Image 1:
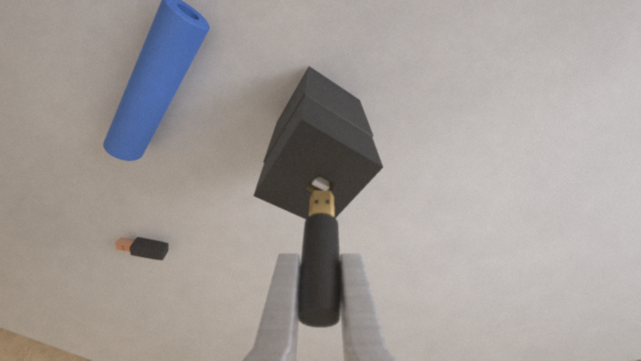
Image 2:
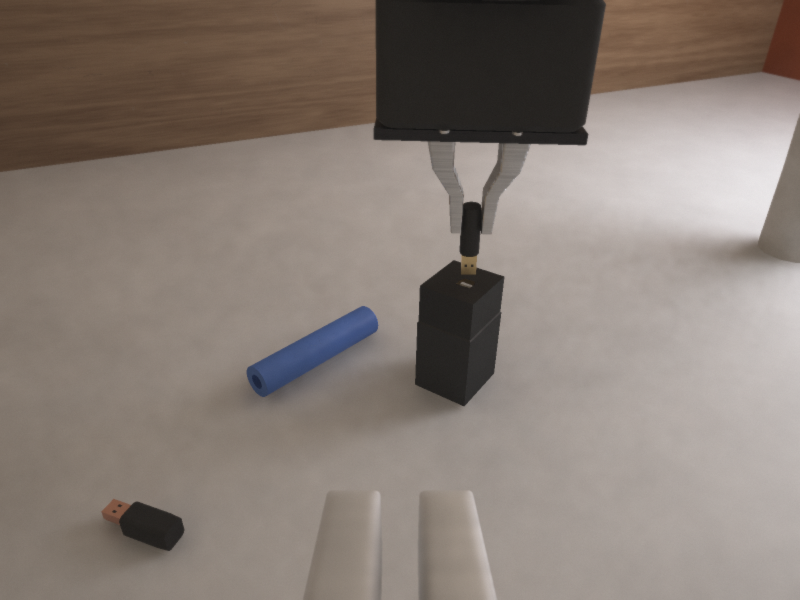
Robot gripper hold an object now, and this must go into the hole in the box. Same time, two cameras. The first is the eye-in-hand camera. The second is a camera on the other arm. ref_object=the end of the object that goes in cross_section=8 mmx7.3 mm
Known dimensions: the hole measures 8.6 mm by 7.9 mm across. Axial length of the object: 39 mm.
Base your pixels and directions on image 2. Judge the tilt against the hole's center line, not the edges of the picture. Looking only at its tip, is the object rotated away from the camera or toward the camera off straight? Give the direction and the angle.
Away from the camera, 2.4°
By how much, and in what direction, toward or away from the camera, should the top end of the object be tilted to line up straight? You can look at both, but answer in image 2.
2.4° away from the camera
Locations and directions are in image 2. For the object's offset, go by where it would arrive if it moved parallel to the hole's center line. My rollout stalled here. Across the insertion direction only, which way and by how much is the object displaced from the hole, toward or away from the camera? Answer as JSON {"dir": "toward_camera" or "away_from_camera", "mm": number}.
{"dir": "away_from_camera", "mm": 0.8}
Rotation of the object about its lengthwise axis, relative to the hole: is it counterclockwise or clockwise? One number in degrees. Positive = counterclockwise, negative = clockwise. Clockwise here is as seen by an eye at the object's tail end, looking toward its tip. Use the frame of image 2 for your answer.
32.5
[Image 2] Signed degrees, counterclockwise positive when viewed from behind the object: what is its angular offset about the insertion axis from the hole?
+32.5
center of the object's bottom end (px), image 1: [322, 198]
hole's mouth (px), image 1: [320, 187]
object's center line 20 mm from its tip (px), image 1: [320, 246]
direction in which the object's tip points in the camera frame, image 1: [0.02, -0.61, 0.79]
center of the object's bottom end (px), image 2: [468, 271]
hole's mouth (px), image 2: [466, 283]
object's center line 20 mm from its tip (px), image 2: [469, 239]
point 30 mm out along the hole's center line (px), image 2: [470, 234]
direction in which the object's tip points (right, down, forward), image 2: [0.01, 0.83, 0.56]
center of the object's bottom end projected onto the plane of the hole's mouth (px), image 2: [467, 282]
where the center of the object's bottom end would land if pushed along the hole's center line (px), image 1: [321, 185]
